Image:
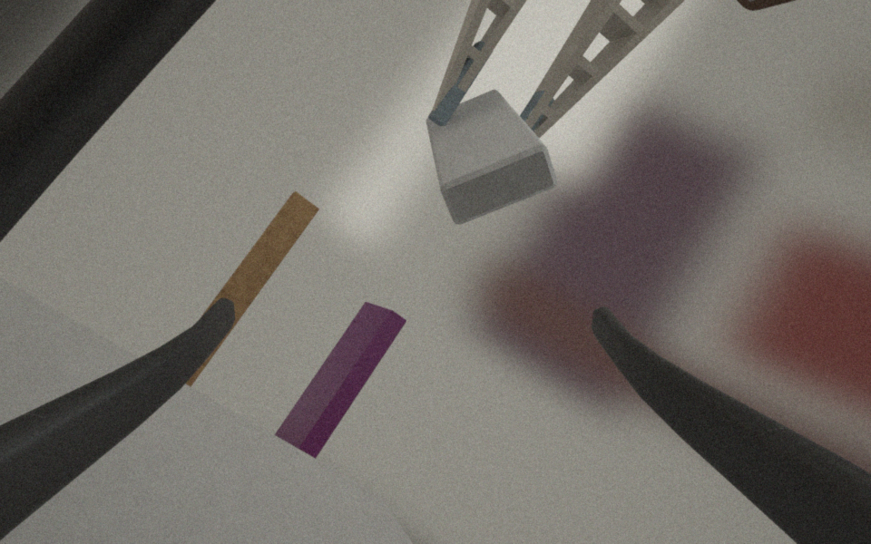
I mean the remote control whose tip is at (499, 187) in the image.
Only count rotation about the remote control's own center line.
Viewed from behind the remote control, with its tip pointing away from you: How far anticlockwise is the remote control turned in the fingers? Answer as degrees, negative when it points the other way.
32
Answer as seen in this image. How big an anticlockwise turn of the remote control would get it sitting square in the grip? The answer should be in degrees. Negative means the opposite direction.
32
